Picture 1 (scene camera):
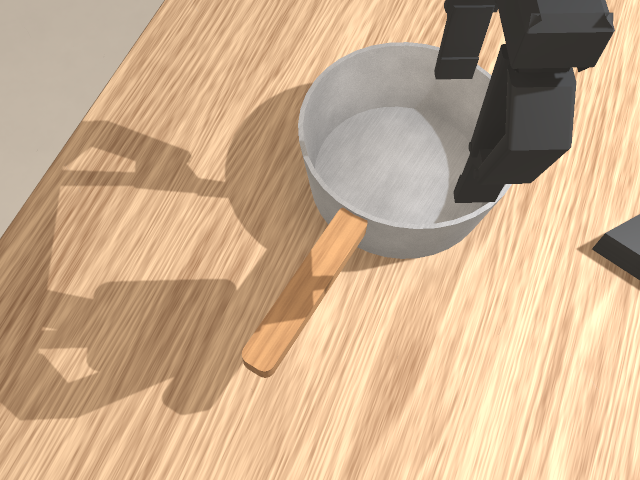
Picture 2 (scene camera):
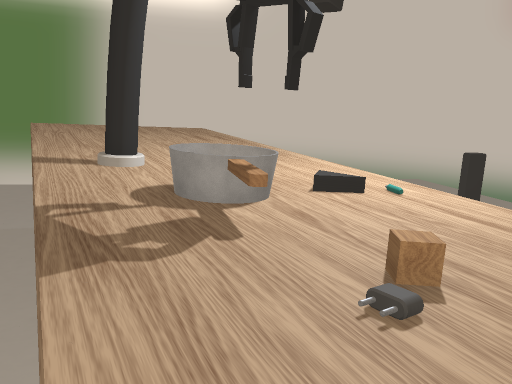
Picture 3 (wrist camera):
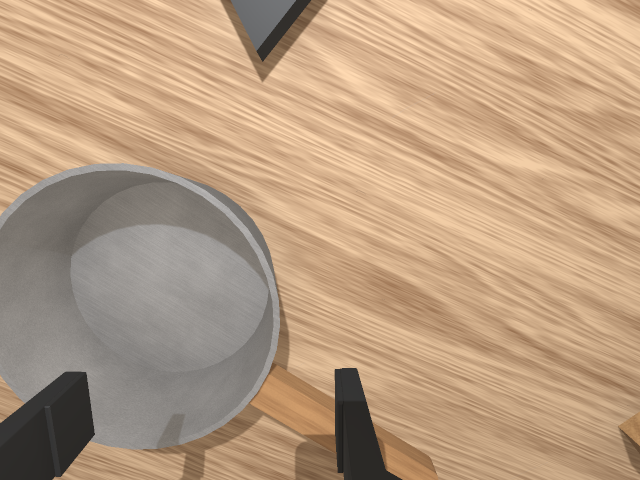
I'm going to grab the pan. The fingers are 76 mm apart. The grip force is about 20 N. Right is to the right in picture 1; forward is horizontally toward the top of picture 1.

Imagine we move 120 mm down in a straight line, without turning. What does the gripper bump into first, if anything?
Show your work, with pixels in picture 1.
Path of the gripper's tip: (463, 133) to (427, 231)
Height above the table: 158 mm to 39 mm
Nothing is in the way.
Answer: Nothing
